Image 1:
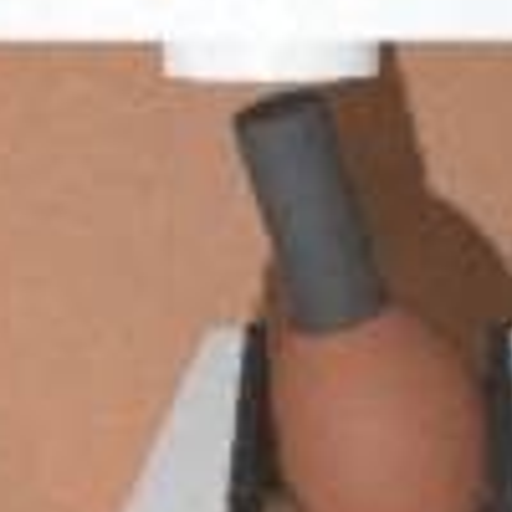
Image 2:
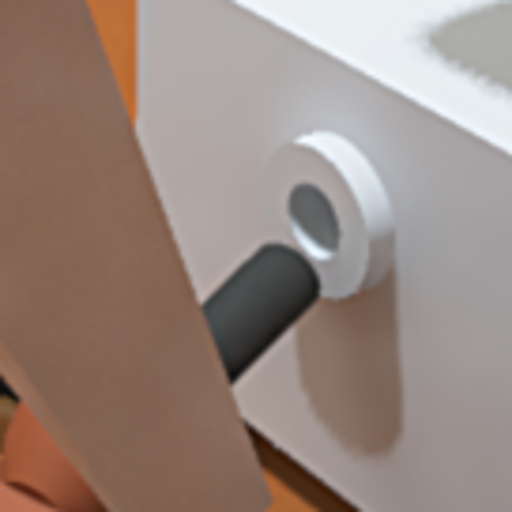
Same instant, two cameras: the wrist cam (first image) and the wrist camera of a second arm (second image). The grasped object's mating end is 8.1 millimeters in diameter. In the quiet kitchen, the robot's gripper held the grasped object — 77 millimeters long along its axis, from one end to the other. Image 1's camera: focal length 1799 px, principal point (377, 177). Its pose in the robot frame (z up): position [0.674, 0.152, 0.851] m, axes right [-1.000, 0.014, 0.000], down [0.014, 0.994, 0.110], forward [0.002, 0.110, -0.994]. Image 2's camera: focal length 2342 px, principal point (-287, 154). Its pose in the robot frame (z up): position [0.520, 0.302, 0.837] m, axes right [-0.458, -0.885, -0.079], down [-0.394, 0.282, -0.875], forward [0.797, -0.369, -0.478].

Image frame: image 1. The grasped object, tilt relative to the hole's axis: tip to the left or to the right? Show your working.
Tip at (276, 105)
30 mm back along its center line: (378, 424)
If it were straight, that would be at (278, 464)
The difference has a component of 101.2 px to the right
At about 11.74 px/mm, that's 101.2 / 11.74 = 8.6 mm
Its tail end leans asin(8.6 / 30) = 17° that way, so its tip points to the left
So: Left
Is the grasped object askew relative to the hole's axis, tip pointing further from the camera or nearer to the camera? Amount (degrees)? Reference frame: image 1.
Nearer, 12°
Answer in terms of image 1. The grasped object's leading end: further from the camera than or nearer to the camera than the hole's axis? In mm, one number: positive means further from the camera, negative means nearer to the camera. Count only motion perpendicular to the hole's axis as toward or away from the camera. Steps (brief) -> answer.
Image 1: tip at (276, 105), hole at (271, 73)
Image 2: tip at (289, 272), hole at (313, 220)
Let g be the gap along the axis, d the offset away from image 1's camera, and s the offset to the right in image 1
s ≈ 0.4 mm
In image 1 it looks 2.6 mm out along the axis: 1.0 g - 0.05 d = 2.6
In image 2 it looks 4.2 mm across the axis (down is positive): 0.75 d + 0.66 s = 4.2
Solving: g = 2.9 mm, d = 5.2 mm
So: +5.2
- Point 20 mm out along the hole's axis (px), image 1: (273, 324)
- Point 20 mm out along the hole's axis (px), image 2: (154, 277)
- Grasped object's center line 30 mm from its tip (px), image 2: (111, 447)
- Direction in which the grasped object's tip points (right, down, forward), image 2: [0.70, -0.55, 0.46]
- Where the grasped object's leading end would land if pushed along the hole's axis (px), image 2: (312, 264)
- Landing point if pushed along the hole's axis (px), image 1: (276, 70)
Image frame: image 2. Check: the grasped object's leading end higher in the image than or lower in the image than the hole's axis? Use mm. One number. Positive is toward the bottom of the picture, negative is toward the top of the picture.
+4.2
